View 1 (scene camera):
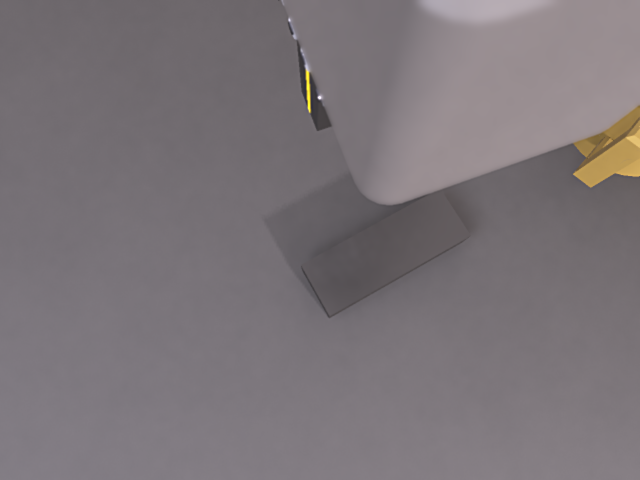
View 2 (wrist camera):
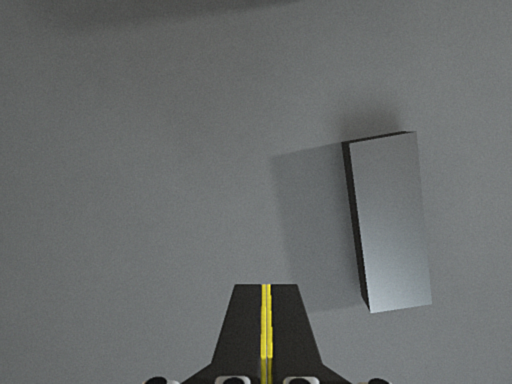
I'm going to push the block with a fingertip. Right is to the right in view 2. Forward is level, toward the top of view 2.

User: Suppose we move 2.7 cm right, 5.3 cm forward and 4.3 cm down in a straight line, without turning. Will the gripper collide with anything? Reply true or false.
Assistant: false
